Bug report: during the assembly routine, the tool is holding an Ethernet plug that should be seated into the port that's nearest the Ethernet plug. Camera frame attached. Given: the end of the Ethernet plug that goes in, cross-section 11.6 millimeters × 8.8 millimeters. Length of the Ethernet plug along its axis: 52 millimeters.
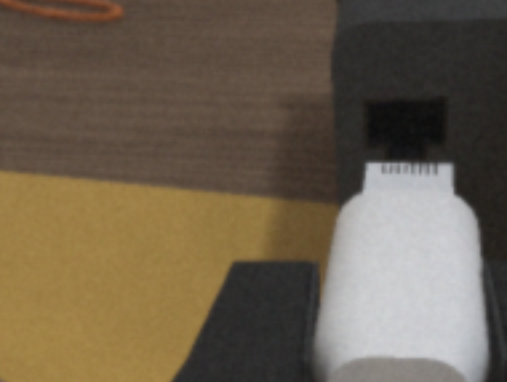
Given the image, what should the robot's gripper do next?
Swing the Ethernet plug's tail end 2° right, pivoting on its tip. Then push it straight in.

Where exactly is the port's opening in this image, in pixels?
(405, 123)

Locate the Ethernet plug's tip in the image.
(409, 185)

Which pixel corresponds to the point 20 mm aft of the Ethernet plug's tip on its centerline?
(405, 250)

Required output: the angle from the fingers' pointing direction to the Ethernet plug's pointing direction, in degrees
3

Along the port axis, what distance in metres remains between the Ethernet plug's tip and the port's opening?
0.0257 m

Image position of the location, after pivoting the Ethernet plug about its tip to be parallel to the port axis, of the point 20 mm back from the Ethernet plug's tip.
(412, 250)

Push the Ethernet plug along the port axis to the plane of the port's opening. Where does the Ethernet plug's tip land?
(406, 121)
